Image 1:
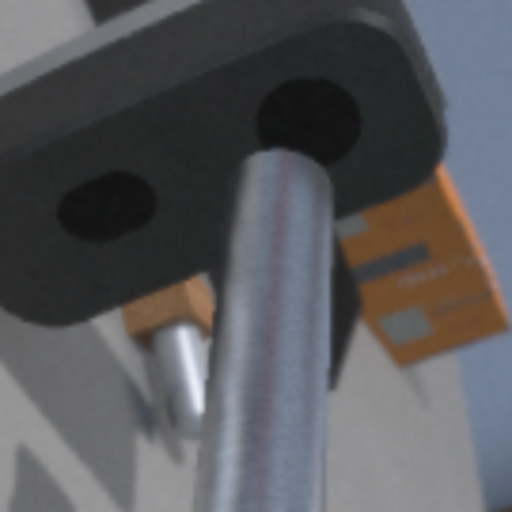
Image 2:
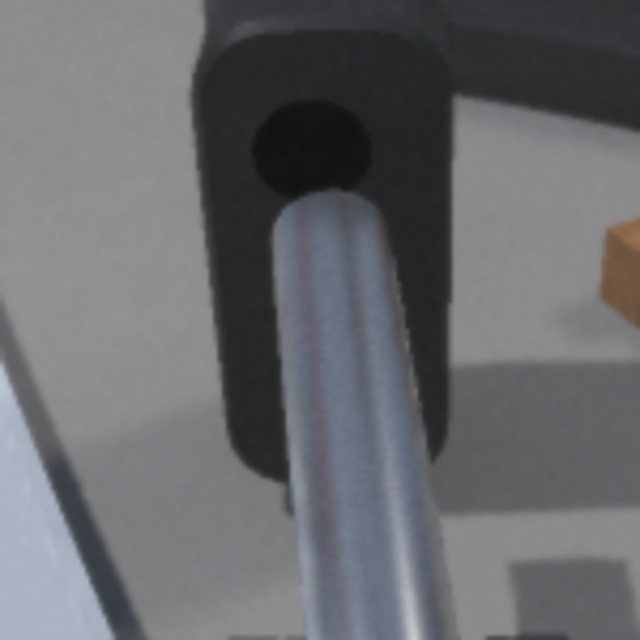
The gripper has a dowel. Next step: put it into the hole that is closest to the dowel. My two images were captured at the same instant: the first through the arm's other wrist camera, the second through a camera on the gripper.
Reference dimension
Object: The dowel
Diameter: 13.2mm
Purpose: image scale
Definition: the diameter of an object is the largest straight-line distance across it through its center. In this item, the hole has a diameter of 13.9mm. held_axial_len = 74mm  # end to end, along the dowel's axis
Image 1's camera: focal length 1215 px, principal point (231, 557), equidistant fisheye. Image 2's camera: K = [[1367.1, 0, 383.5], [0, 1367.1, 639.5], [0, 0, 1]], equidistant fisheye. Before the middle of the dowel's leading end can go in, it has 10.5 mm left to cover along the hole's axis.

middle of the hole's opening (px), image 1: (308, 124)
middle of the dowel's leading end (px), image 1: (279, 191)
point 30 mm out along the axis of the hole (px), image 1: (323, 246)
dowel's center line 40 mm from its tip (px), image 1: (263, 434)
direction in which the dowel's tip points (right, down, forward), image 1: [0.07, -0.83, 0.56]
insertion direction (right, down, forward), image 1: [0.00, -0.74, 0.68]
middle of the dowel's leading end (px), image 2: (330, 237)
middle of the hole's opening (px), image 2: (312, 152)
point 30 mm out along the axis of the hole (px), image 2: (300, 290)
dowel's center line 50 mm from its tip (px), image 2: (375, 590)
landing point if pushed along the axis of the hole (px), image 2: (332, 193)
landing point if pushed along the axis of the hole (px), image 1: (276, 152)
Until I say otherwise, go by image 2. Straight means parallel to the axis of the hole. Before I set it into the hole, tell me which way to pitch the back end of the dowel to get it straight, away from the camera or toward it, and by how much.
Toward the camera by 7°
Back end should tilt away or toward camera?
toward
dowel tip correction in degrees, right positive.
6
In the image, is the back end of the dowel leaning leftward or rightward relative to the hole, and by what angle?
Rightward, 6°
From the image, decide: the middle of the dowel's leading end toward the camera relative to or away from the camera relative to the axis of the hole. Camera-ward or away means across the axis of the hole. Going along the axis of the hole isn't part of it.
away
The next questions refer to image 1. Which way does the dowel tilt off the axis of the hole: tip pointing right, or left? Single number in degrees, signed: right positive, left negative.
5
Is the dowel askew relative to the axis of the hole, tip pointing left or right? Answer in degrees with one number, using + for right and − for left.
5
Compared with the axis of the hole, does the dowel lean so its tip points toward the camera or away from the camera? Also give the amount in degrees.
toward, 8°
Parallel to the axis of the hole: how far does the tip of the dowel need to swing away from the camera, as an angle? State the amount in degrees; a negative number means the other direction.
8
